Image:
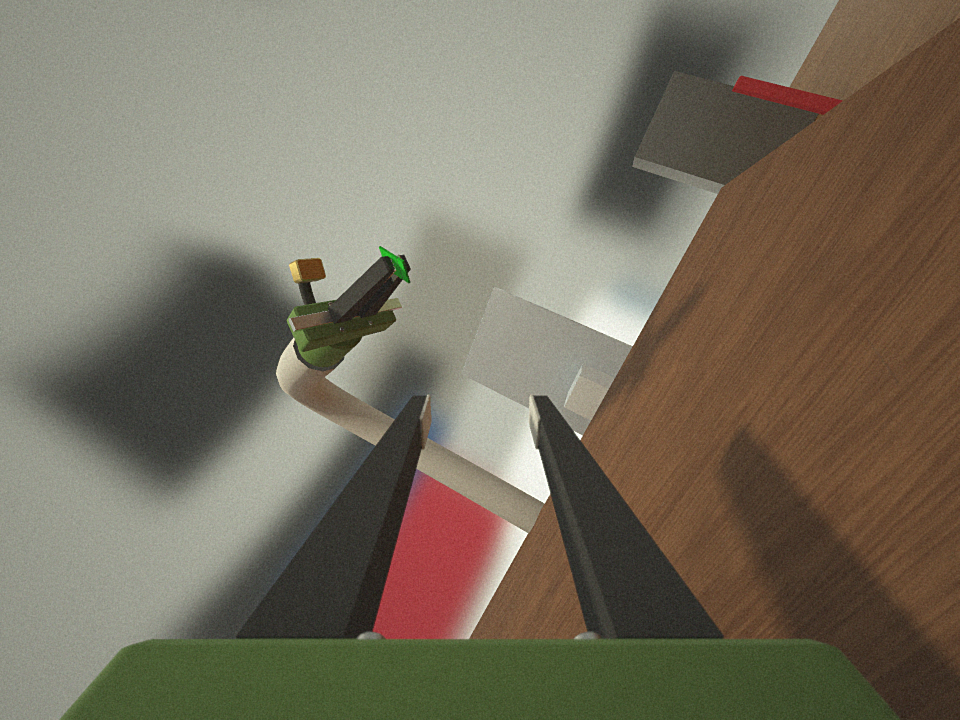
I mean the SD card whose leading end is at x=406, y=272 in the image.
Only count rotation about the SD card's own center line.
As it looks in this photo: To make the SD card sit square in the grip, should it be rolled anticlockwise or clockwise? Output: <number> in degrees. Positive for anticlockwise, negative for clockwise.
-27.7

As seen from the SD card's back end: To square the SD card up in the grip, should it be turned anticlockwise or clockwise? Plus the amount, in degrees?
27.7 deg anticlockwise
